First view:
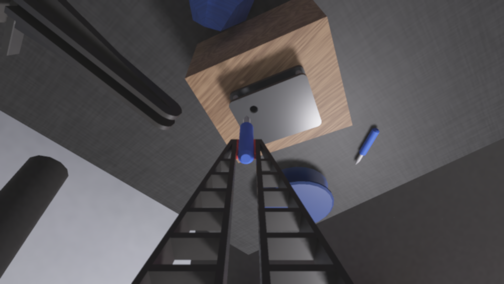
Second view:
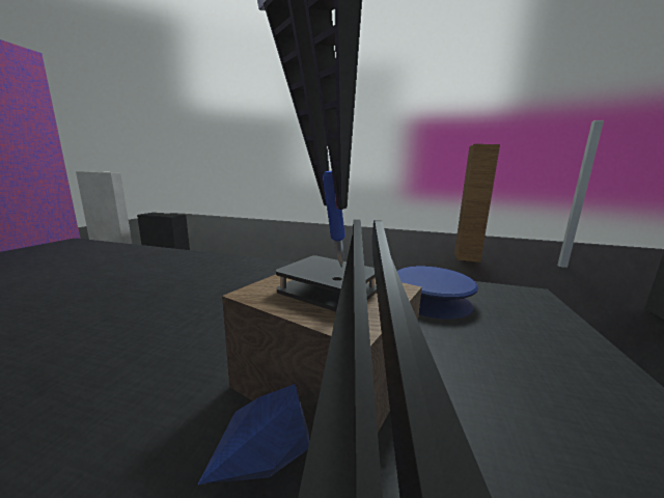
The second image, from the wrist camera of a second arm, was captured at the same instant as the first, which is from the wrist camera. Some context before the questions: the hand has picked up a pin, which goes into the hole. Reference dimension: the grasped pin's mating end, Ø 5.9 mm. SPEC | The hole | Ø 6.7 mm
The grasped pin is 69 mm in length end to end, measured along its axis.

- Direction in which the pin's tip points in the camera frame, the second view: [0.12, 0.92, 0.37]
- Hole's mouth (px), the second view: (337, 278)

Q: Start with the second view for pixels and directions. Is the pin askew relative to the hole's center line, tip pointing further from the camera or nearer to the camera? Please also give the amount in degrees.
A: 7° further

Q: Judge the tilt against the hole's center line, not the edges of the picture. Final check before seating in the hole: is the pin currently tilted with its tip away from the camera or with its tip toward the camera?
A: It is tilted with its tip 7° away from the camera.

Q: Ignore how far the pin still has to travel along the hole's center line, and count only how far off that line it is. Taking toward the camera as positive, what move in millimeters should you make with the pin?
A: -5.2 mm

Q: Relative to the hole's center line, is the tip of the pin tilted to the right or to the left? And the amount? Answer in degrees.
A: 8° right

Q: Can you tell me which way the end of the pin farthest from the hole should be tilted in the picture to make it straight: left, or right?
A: Right
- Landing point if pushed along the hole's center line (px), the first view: (246, 108)
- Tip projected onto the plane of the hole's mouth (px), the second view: (341, 281)
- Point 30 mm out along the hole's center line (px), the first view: (254, 129)
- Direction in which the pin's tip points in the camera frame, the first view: [0.00, -0.48, 0.88]
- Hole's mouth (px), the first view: (253, 109)
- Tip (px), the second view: (341, 267)
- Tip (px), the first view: (246, 115)
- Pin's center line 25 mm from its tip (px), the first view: (246, 128)
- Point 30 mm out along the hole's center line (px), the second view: (338, 240)

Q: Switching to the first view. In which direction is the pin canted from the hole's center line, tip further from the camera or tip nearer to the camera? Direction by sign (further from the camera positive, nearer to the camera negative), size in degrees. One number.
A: 11
